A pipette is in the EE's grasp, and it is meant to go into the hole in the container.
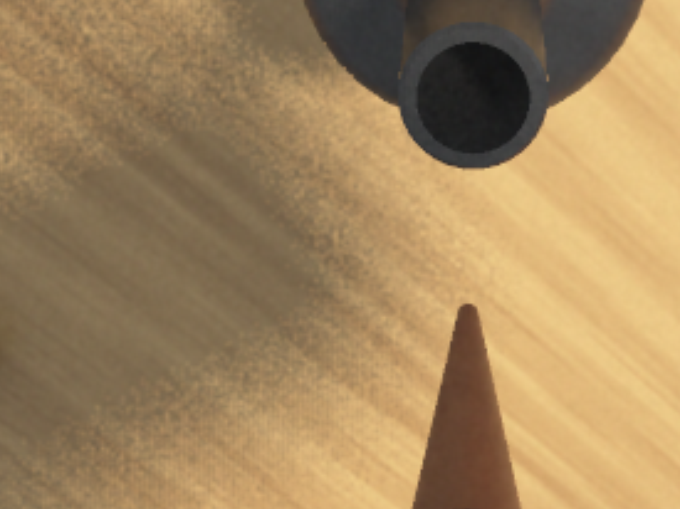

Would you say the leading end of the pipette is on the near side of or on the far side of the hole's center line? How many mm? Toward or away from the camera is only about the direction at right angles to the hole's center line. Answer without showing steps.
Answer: Far side, 1.0 mm
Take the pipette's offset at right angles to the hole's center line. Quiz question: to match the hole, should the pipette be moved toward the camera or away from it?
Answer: Toward it
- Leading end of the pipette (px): [467, 313]
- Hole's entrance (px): [473, 98]
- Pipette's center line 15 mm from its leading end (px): [467, 417]
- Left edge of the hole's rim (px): [416, 98]
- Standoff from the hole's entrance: 40.0 mm
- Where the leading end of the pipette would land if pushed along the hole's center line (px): [469, 109]
